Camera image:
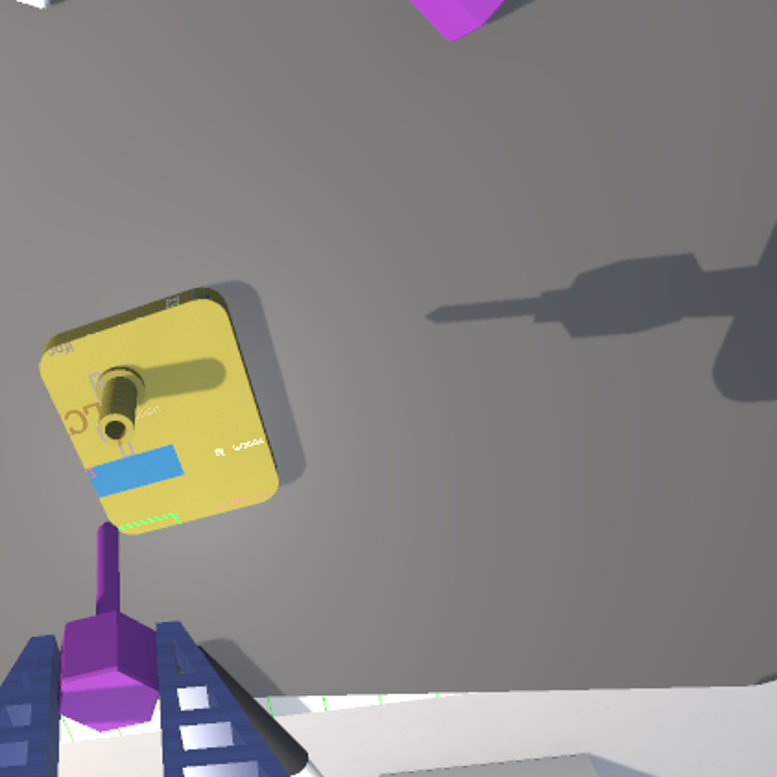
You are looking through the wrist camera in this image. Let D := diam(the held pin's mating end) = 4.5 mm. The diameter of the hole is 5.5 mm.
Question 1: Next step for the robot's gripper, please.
Tilt the held pin's rear end 4 degrees left and 5 degrees towards the camera, pivoting on its tip. Shift the held pin 0.08 cm left and 0.24 cm away from the camera. Then guide it straight in.

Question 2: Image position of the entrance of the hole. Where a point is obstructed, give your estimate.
[115, 430]

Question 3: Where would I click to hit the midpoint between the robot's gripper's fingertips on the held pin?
[108, 642]

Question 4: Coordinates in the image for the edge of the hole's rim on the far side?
[114, 439]

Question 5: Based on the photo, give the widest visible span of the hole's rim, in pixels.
22 px

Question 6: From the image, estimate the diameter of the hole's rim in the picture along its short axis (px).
19 px

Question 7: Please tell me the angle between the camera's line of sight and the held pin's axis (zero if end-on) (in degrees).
43 degrees

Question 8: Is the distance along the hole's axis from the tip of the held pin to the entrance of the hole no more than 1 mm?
no

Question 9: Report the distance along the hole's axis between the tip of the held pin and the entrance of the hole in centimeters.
4.16 cm

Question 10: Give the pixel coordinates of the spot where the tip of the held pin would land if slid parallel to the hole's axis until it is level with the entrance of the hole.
[119, 422]

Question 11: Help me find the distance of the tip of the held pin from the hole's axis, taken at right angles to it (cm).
0.25 cm
